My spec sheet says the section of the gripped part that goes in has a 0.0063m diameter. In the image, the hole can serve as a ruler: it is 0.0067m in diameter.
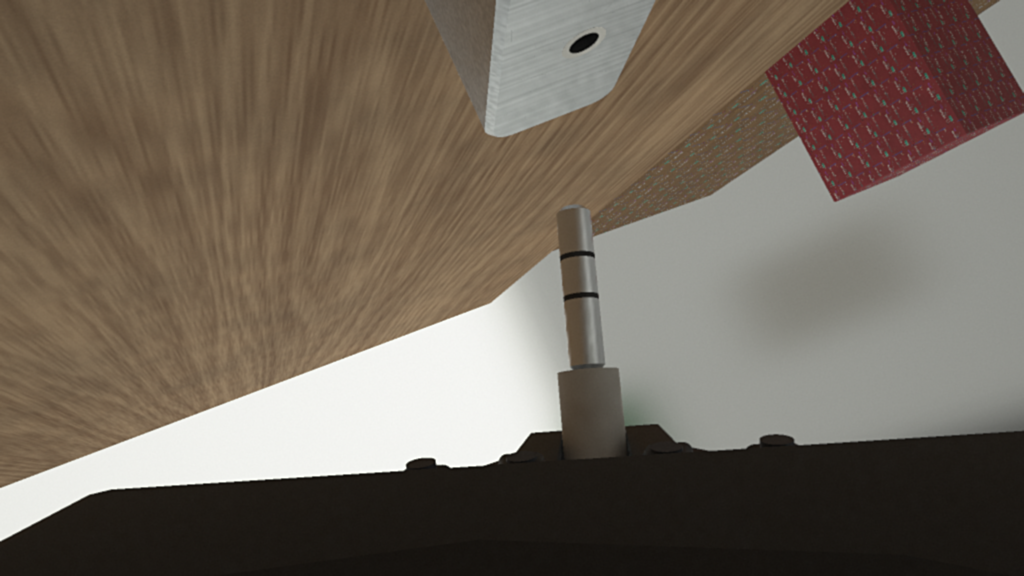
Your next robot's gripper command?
Swing the gripped part's tail end 18 deg right and 9 deg farther from the camera, pivoting on its tip. Shift the gripped part 15.7 mm right and 12.5 mm farther from the camera. Then push it straight in.
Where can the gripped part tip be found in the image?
(572, 208)
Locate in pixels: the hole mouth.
(583, 43)
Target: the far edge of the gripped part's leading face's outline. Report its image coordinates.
(574, 212)
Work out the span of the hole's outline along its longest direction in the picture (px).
34
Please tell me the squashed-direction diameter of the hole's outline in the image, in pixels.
14
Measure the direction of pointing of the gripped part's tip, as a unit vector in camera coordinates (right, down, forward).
[-0.07, -0.97, 0.21]
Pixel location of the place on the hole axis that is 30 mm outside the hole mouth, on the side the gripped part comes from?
(647, 171)
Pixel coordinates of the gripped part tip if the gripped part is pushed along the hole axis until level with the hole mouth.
(501, 57)
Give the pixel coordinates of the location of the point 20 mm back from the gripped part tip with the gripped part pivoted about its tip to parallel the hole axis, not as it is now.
(619, 306)
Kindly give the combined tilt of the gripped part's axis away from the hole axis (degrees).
20
